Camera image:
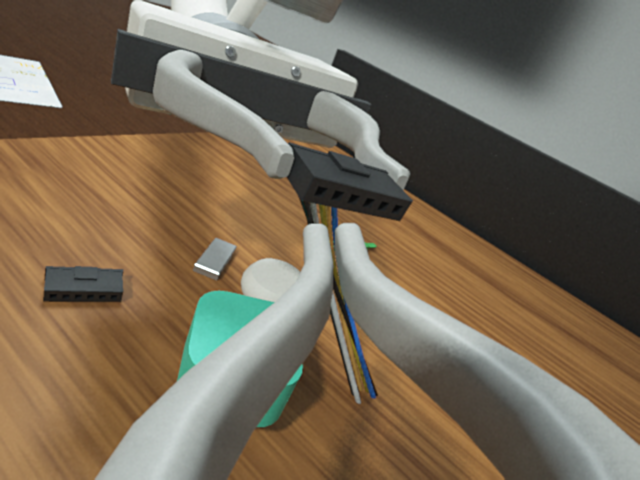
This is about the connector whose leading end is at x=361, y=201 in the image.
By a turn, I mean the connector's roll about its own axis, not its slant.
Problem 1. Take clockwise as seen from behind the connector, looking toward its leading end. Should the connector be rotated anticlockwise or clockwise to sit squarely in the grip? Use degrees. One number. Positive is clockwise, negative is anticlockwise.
+4
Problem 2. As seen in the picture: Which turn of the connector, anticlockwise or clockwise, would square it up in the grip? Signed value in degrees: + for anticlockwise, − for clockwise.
+4
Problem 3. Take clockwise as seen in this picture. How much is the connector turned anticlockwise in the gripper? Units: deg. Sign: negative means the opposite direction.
-4
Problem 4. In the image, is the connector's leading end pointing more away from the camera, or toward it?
toward
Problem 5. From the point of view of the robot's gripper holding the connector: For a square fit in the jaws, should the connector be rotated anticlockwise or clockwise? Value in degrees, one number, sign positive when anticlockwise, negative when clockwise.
-4
